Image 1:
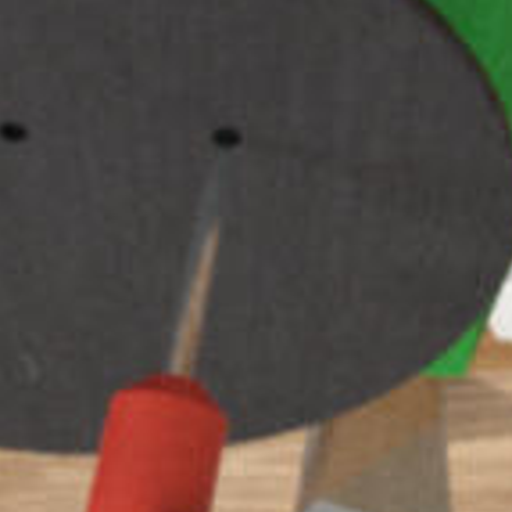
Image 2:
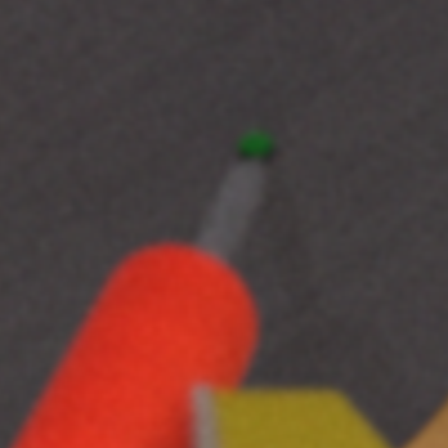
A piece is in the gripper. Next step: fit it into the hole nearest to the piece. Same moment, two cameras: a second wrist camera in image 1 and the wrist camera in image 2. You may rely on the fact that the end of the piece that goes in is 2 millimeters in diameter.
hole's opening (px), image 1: (226, 137)
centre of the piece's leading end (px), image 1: (226, 149)
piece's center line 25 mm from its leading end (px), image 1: (154, 484)
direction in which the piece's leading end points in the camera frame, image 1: [0.22, -0.86, 0.46]
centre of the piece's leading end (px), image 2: (258, 158)
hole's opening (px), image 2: (256, 150)
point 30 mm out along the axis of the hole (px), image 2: (282, 425)
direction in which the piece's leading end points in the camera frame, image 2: [0.31, -0.23, 0.92]
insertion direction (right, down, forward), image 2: [0.07, -0.25, 0.97]
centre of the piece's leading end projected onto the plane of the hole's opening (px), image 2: (257, 150)
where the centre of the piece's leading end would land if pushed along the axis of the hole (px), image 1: (227, 137)
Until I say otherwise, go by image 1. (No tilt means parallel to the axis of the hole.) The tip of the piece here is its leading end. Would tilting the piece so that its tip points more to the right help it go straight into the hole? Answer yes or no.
no
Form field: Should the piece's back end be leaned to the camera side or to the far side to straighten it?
The back end should be leaned 11° to the camera side.
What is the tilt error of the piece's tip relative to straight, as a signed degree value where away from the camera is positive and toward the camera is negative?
-11°
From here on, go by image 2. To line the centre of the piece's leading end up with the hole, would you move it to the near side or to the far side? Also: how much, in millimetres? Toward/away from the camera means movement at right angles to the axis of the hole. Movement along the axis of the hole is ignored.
0 mm
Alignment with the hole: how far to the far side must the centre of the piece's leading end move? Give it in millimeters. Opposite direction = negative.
0
